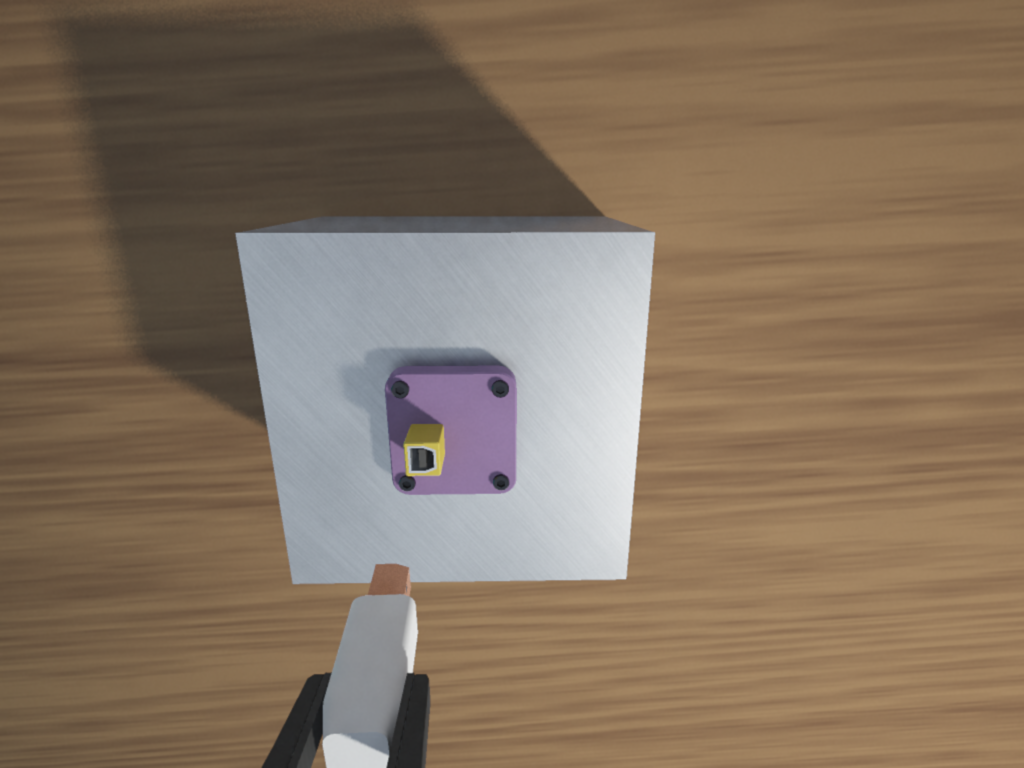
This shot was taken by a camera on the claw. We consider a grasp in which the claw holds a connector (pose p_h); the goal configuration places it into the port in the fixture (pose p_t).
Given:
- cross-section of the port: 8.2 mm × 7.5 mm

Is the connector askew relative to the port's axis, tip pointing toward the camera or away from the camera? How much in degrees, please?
1° toward
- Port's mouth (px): (422, 459)
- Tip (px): (393, 577)
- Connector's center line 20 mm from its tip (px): (378, 649)
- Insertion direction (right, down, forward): [-0.02, -0.33, 0.94]
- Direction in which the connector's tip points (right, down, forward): [-0.06, -0.36, 0.93]
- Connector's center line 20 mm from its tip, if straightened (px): (374, 647)
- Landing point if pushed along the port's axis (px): (425, 460)
